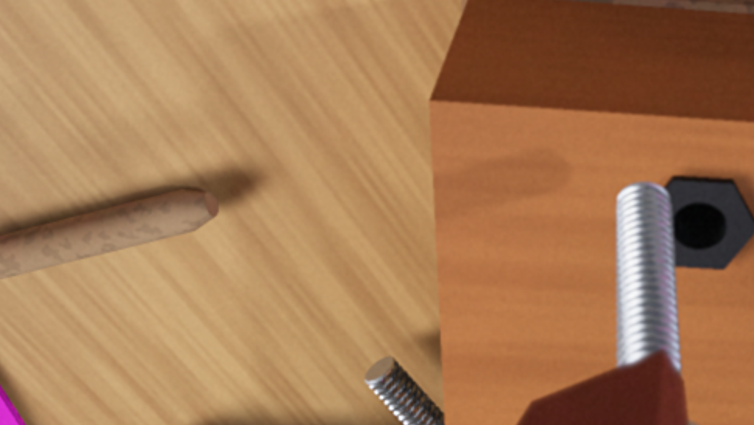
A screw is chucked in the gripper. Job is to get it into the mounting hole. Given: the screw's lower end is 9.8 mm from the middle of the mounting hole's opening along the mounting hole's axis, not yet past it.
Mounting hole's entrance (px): (699, 226)
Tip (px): (644, 202)
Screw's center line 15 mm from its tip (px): (646, 290)
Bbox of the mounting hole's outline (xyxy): [671, 202, 727, 249]
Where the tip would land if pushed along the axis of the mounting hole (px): (646, 157)
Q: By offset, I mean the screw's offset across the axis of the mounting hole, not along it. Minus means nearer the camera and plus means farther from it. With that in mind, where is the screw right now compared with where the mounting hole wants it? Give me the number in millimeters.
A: -9.2 mm
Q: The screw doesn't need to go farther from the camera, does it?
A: Yes, it does.
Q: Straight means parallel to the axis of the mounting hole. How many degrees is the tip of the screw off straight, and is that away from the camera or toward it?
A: 4.4°, toward the camera
